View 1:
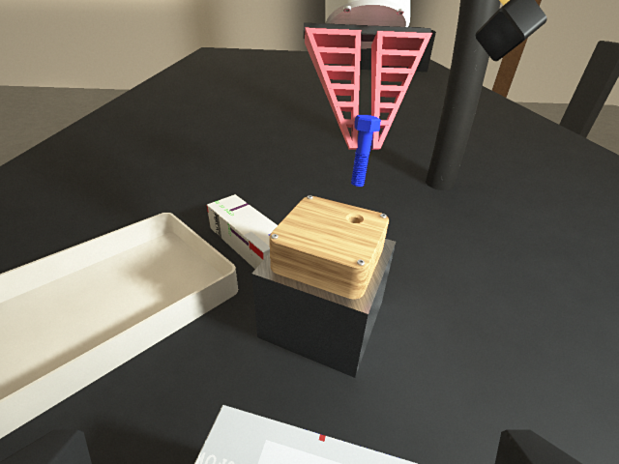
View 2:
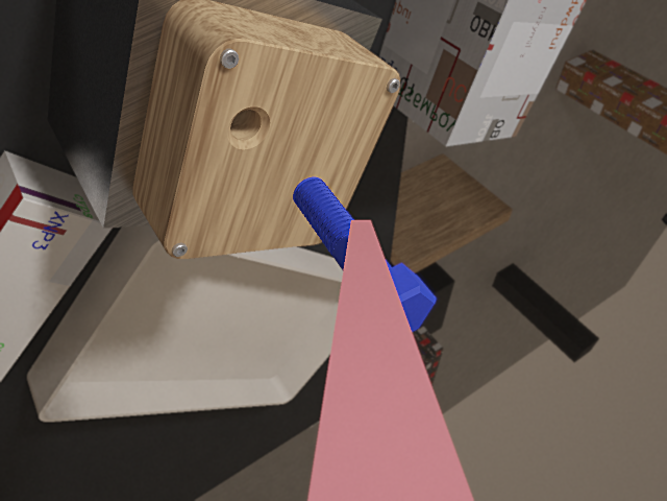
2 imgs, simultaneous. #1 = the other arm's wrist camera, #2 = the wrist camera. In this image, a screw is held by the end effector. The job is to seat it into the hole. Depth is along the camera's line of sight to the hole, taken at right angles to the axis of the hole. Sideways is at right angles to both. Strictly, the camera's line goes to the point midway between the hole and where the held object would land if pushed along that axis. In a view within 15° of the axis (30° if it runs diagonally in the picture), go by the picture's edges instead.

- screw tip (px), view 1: [357, 184]

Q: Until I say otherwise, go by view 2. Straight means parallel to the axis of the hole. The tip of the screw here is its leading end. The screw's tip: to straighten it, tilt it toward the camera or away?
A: Toward, by 6°.

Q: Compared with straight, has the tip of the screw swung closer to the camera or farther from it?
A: farther
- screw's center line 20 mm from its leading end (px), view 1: [361, 158]
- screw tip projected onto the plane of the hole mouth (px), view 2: [254, 132]
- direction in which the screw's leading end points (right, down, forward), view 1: [-0.09, 0.87, 0.48]
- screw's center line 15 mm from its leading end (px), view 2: [333, 224]
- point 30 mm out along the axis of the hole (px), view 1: [359, 185]
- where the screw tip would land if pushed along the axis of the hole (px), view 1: [352, 219]

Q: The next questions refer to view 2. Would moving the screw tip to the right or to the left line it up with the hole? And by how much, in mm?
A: 0.4 mm left
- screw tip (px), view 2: [308, 191]
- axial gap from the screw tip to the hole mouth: 31.7 mm
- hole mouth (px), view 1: [354, 218]
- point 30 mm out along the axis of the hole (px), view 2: [300, 184]

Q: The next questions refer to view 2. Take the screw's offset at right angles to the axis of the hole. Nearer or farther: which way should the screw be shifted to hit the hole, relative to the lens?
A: Nearer
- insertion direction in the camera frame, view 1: [-0.04, 0.81, 0.58]
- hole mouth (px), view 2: [249, 128]
